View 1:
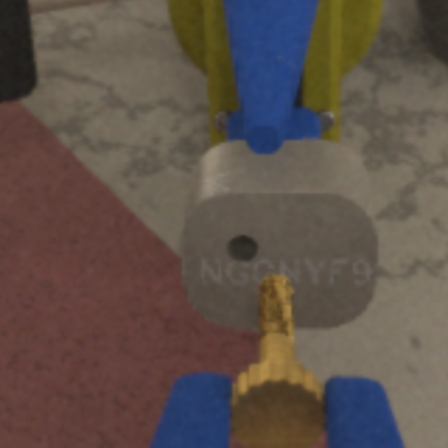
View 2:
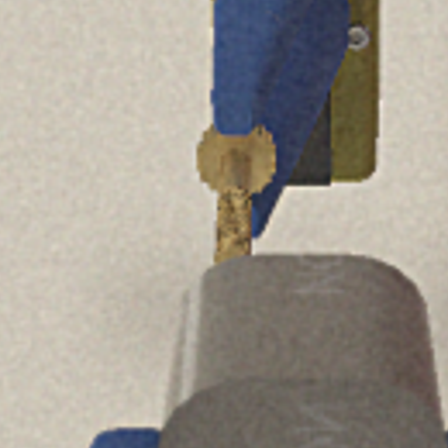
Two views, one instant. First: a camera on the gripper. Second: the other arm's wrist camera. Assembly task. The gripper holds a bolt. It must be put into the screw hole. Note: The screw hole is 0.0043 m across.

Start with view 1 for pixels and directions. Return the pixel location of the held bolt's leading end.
(275, 287)

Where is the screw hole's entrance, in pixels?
(242, 248)

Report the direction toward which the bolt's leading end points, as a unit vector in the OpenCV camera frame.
[0.02, -0.36, 0.93]

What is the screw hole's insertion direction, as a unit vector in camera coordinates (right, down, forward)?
[0.04, -0.39, 0.92]

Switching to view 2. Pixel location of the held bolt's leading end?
(232, 262)

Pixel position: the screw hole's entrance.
(277, 329)

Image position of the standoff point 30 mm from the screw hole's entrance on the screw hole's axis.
(282, 157)

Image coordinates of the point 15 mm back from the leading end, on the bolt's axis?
(235, 187)

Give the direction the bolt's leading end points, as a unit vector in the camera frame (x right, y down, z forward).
[0.04, 0.44, -0.90]

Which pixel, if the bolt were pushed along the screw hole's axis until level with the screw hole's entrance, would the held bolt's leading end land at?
(223, 370)

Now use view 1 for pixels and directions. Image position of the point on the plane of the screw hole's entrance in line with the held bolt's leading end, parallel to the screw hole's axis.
(276, 217)

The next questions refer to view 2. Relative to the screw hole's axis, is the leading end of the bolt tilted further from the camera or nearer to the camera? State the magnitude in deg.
1.4° nearer

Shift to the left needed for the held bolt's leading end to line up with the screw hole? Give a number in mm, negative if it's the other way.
-4.7

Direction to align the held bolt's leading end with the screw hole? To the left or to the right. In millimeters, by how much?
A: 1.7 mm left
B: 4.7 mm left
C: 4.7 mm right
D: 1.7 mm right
C

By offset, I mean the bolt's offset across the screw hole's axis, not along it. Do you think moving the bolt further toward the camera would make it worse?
No

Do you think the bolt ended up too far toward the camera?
No

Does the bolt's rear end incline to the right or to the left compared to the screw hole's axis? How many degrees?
1.9° left

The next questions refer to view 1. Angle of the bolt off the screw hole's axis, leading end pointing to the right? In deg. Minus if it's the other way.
-1.1
